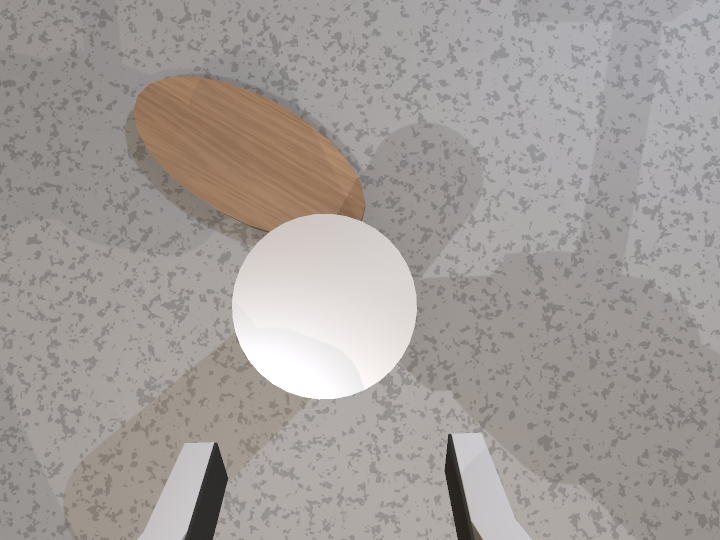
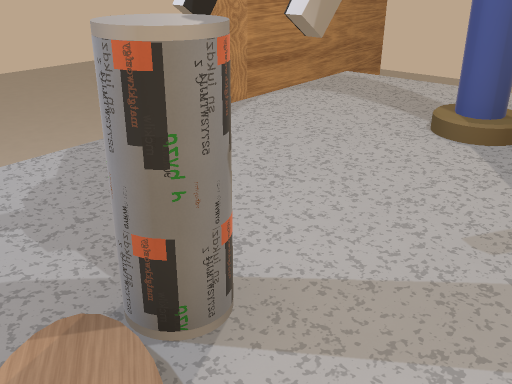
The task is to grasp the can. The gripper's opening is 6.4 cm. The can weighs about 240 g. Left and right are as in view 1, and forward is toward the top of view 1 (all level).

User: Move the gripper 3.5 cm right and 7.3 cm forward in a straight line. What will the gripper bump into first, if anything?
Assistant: The can
